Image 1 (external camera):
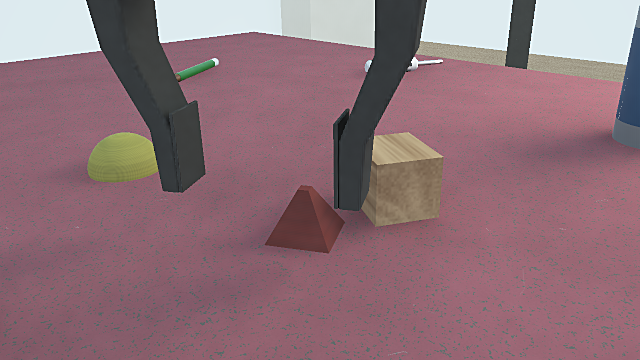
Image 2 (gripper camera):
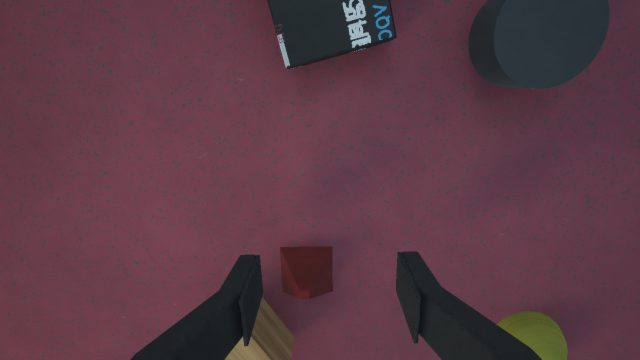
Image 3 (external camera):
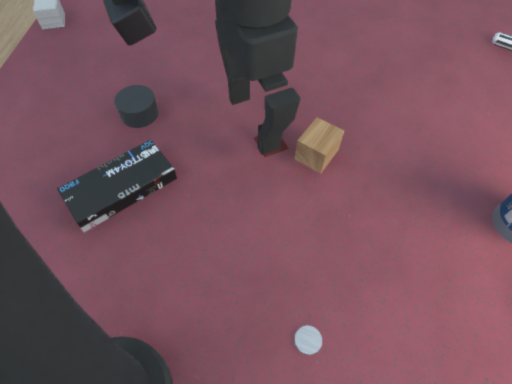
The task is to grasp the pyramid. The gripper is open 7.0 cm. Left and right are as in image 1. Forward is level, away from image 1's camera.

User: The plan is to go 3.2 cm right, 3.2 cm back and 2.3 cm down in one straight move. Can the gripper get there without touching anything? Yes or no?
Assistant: Yes
